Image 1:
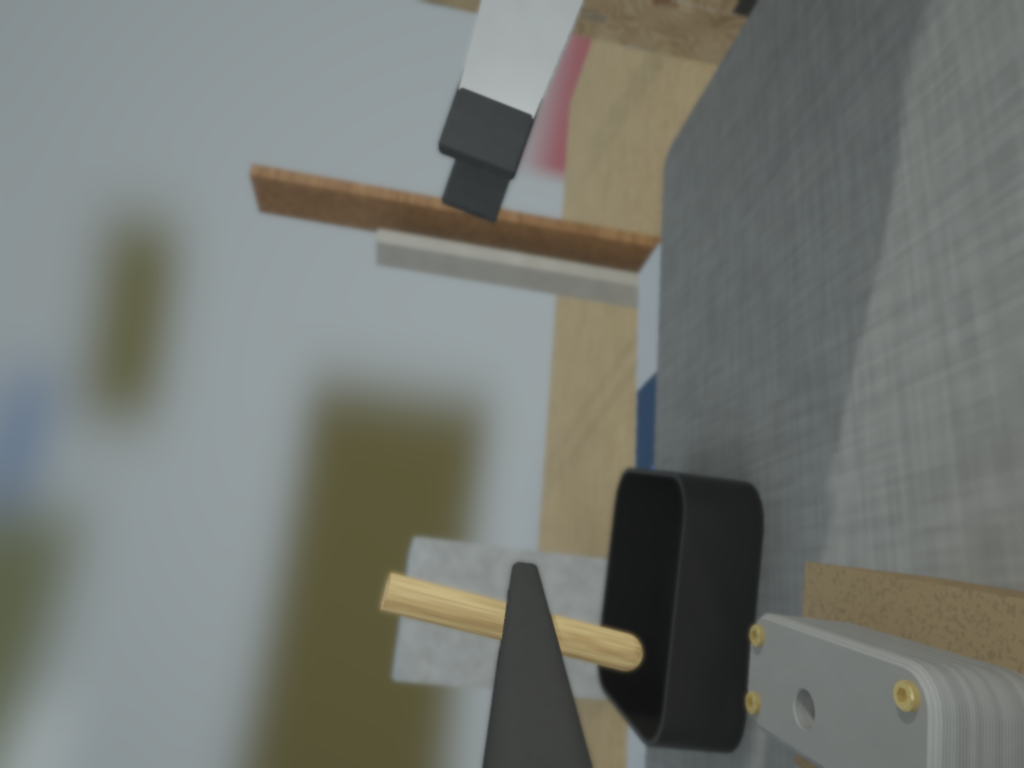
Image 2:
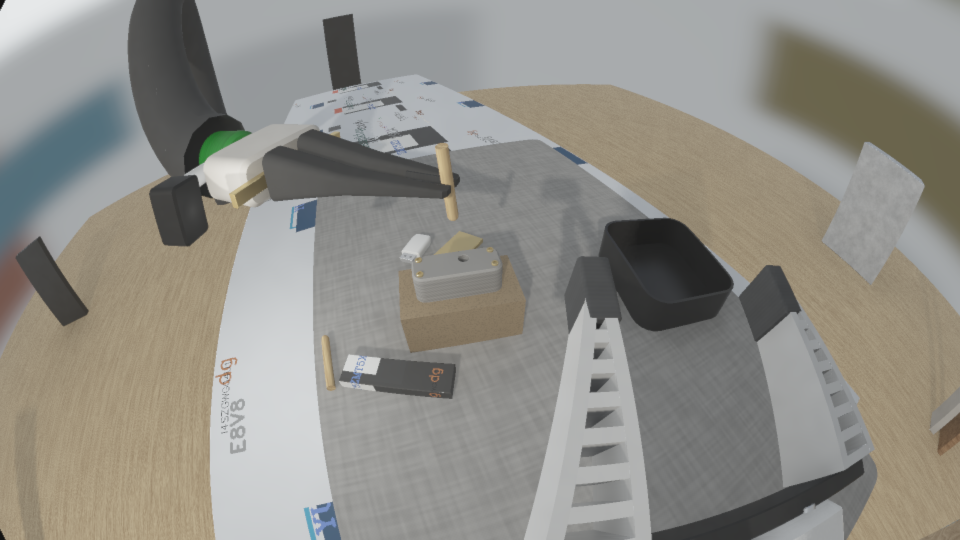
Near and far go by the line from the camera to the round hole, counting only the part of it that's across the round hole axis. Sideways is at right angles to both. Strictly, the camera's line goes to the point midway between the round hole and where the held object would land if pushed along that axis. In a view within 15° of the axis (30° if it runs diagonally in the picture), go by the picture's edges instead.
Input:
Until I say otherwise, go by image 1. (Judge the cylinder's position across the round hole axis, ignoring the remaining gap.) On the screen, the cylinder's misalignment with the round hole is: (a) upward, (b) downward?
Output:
(a) upward
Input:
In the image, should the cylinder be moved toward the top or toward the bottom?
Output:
Bottom
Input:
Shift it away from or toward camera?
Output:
Away
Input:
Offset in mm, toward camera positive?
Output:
6.8 mm
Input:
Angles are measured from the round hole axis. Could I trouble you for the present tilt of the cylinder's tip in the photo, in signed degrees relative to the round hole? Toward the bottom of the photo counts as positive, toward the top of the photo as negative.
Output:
+7.3°
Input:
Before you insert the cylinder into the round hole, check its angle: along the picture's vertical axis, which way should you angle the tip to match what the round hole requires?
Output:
Up
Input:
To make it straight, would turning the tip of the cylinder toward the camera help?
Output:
Yes
